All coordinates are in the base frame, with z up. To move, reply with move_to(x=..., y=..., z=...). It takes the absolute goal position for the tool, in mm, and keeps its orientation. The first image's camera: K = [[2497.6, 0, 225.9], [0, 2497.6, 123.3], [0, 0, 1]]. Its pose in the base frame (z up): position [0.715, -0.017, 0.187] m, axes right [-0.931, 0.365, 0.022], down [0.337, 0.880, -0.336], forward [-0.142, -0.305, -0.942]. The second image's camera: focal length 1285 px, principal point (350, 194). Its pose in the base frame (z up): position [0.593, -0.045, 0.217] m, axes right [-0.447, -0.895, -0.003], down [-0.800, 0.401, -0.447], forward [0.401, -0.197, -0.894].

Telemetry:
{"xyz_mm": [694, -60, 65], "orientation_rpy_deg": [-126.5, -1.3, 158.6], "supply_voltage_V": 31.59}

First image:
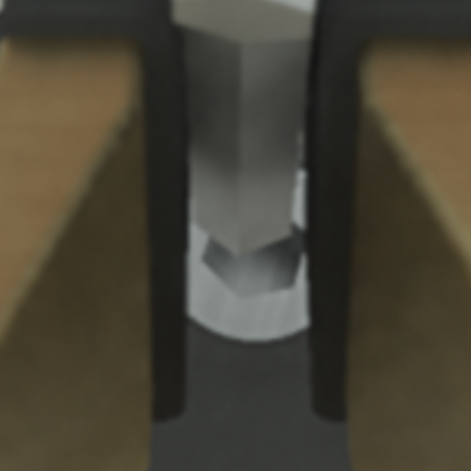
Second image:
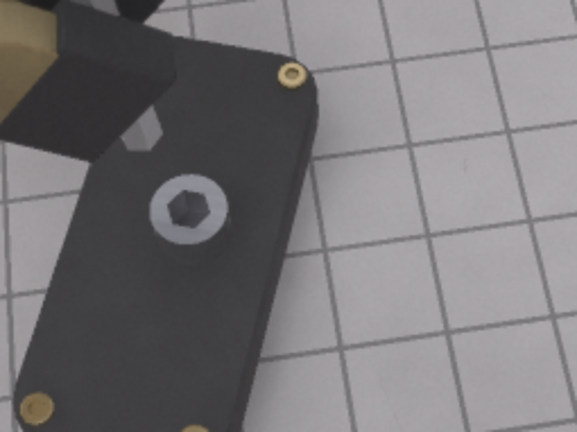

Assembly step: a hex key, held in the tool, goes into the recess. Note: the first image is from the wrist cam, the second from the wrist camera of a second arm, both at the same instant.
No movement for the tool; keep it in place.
move_to(x=694, y=-60, z=65)
